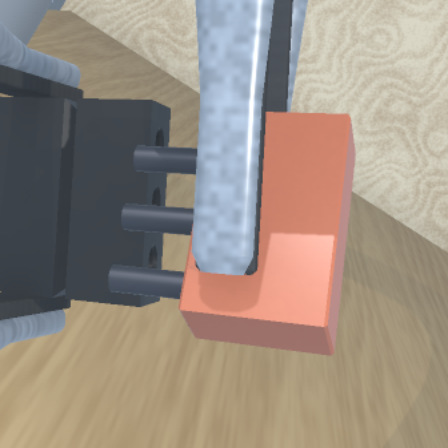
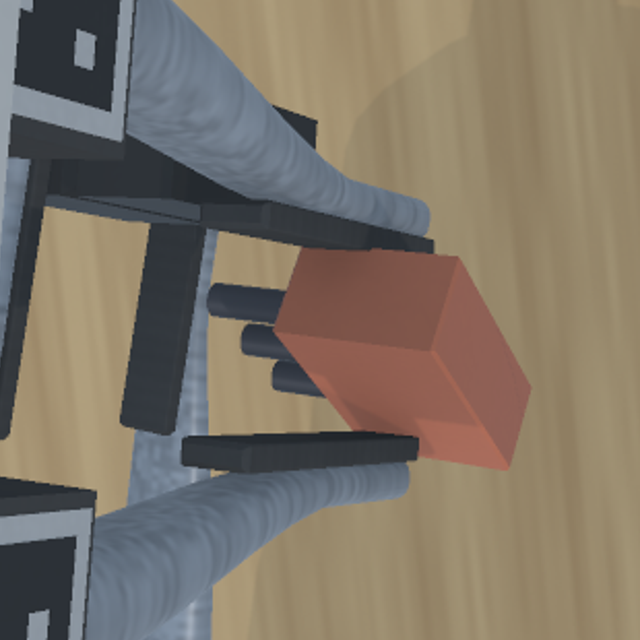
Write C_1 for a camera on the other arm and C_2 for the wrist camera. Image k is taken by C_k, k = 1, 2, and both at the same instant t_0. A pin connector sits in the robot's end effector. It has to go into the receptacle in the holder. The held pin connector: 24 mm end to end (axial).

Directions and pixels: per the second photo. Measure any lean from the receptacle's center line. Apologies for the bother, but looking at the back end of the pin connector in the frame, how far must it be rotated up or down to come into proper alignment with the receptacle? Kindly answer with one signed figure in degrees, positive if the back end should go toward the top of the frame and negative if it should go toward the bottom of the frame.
+2°
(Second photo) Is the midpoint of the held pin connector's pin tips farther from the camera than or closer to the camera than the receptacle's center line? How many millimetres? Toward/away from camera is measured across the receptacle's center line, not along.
1 mm farther
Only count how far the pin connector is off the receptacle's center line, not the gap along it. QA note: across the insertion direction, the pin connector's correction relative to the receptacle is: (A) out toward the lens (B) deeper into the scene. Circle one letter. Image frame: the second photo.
A
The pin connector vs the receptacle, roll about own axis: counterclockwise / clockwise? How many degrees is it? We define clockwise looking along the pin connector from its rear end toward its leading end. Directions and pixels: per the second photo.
25 deg clockwise
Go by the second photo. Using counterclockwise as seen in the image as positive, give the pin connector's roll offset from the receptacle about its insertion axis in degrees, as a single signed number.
-25
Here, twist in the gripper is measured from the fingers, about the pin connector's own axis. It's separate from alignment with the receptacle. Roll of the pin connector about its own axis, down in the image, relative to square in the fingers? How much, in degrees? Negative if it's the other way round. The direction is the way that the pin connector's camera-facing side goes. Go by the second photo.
-25
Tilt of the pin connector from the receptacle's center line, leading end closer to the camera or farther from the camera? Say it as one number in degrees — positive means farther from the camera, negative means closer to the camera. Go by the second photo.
0
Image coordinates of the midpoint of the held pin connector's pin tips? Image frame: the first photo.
x=125, y=216
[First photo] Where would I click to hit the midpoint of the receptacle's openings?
x=156, y=203
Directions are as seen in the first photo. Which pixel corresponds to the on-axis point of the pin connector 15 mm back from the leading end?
x=253, y=226
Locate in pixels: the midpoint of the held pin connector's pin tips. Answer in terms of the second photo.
x=248, y=339
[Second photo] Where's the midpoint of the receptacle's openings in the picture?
x=250, y=156
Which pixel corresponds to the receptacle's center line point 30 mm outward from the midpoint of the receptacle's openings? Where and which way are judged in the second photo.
x=554, y=160
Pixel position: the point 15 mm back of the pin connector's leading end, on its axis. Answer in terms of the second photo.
x=390, y=357
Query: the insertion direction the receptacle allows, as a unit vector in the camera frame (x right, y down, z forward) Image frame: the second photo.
[-0.86, -0.06, 0.51]
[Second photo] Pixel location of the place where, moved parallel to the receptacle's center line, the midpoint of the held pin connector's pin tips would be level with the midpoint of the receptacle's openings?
x=244, y=338
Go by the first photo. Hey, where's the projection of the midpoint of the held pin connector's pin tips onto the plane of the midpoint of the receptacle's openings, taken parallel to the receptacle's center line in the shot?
x=122, y=216
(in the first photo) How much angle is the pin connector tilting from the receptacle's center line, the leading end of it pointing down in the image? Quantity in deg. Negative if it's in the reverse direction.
0
